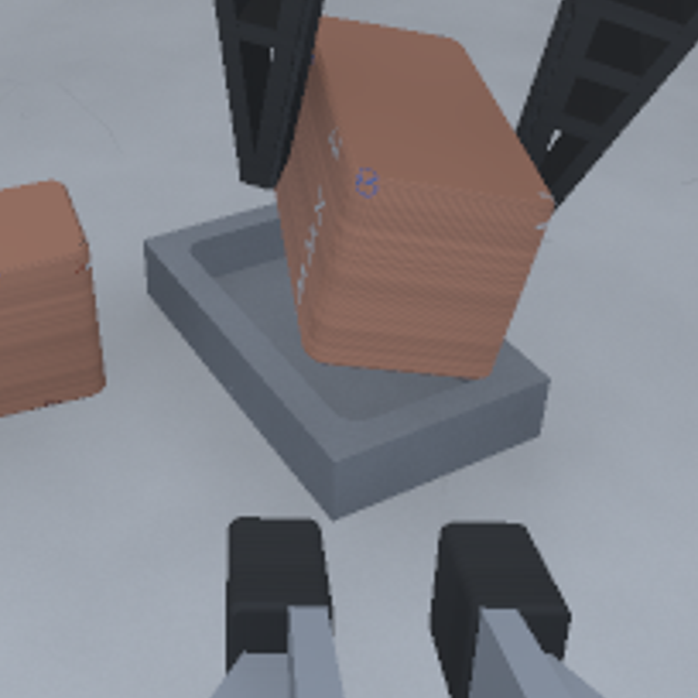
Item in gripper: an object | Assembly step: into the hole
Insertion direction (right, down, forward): [-0.03, 0.74, 0.67]
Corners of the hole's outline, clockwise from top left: (182, 245), (318, 207), (502, 369), (347, 427)
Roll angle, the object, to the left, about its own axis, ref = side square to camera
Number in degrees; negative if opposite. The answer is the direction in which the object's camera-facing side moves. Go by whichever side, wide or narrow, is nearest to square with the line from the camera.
-17
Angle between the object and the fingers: 8 deg
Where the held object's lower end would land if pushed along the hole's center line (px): (365, 337)
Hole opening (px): (330, 302)
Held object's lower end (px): (369, 261)
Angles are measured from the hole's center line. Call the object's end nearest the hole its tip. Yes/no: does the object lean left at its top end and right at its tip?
no
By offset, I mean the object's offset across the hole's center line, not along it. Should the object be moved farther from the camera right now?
Yes
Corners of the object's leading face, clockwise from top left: (272, 166), (414, 185), (488, 380), (308, 362)
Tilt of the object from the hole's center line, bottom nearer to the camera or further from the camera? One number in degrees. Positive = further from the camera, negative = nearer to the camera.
-1
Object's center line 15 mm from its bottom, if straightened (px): (373, 174)
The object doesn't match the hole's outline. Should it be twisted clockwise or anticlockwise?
anticlockwise
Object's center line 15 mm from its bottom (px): (393, 176)
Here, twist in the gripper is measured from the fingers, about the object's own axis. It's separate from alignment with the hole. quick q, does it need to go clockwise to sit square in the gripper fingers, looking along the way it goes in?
yes
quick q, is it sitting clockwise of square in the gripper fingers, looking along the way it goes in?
no
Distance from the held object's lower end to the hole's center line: 11.3 mm
